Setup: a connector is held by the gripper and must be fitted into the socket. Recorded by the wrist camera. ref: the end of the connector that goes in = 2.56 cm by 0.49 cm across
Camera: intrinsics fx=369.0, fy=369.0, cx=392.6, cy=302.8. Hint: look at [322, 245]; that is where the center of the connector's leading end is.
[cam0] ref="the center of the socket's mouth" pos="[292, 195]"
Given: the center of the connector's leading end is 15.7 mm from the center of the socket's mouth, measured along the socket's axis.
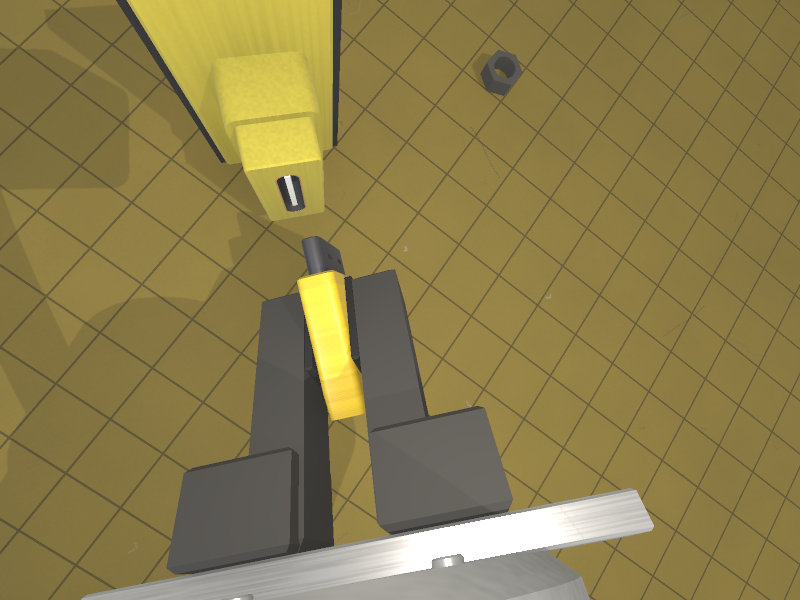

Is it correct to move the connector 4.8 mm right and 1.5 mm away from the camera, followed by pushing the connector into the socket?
No. That move goes the wrong way. Twist the connector 14.2° clockwise, as seen from its back end. Move the connector 4.8 mm left and 1.5 mm away from the camera. Then push it straight in.
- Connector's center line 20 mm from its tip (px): [339, 317]
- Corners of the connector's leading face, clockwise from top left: [298, 239], [318, 234], [340, 250], [325, 254]
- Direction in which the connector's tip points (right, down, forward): [-0.23, -0.97, 0.02]
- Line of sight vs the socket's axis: 69.0°
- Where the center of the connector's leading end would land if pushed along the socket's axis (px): [309, 190]
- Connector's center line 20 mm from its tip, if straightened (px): [338, 317]
